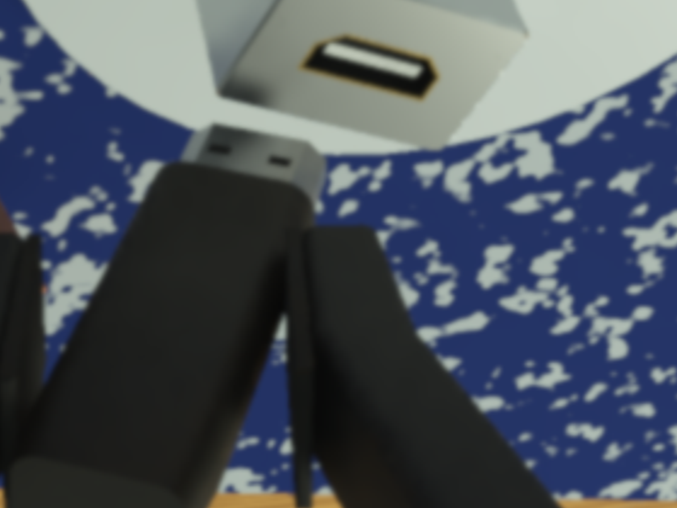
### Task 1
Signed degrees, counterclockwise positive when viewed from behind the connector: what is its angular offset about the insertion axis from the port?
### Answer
+27.0
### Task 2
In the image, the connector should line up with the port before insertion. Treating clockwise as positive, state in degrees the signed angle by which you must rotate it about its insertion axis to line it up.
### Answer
+27.0°
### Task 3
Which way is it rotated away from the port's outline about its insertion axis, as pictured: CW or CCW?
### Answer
CCW
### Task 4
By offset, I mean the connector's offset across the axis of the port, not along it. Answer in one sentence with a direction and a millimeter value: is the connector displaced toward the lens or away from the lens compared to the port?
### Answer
It is displaced 3 mm away from the lens.
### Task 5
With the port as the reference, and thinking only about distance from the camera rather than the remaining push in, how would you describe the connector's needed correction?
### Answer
Closer to the camera
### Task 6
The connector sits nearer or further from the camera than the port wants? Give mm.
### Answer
Further, 3 mm.
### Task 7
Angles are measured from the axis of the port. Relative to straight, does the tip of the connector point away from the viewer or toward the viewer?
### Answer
away
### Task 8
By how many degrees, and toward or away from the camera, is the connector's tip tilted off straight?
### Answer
16.9 degrees, away from the camera.
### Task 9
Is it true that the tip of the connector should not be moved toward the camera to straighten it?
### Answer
No
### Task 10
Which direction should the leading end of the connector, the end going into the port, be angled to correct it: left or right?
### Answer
left
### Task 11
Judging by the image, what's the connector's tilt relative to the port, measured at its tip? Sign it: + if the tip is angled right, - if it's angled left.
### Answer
22.7°
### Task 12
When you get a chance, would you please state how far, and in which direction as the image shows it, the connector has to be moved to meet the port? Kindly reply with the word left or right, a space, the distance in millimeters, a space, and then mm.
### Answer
right 14 mm
